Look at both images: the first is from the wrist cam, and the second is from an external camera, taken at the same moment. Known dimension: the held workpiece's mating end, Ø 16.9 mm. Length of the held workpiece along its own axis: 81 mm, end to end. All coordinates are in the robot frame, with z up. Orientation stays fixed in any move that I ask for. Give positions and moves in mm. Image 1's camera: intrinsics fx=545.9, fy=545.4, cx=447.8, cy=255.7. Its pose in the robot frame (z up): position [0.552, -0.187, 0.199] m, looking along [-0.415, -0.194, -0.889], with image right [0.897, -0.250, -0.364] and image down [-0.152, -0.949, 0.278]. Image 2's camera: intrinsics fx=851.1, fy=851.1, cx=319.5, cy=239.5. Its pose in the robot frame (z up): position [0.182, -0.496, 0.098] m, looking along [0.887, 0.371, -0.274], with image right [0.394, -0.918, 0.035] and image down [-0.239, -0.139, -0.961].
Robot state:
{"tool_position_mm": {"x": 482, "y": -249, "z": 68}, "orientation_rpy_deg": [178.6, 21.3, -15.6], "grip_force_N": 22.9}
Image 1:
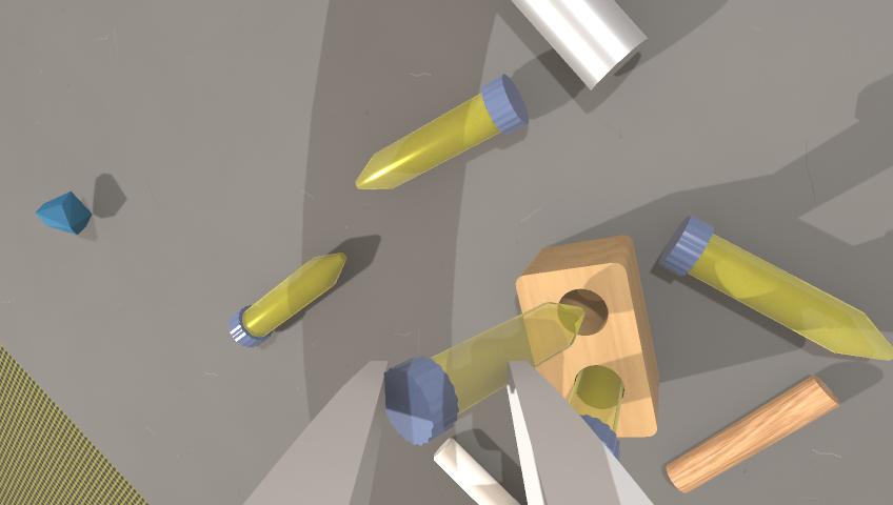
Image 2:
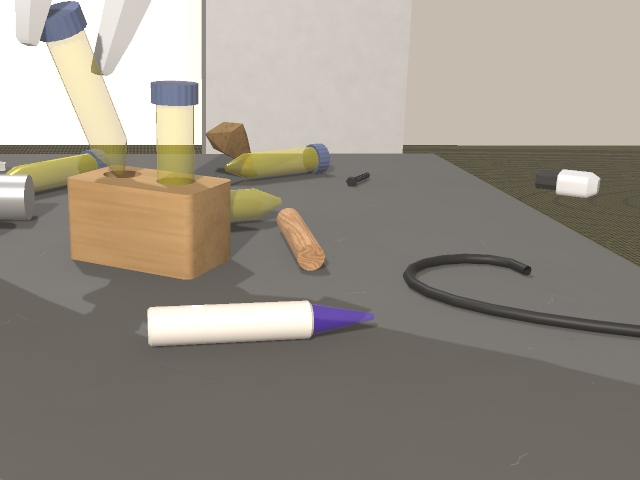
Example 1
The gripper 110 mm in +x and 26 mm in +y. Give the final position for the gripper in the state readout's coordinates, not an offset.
{"x": 592, "y": -223, "z": 68}
